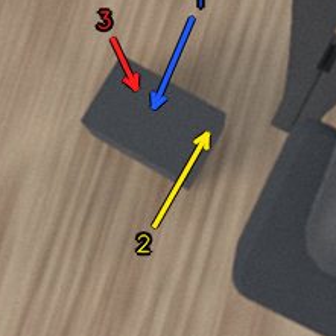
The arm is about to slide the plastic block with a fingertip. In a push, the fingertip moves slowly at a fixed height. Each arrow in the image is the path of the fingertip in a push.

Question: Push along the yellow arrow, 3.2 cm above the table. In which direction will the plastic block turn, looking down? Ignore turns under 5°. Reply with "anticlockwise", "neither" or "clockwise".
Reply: anticlockwise
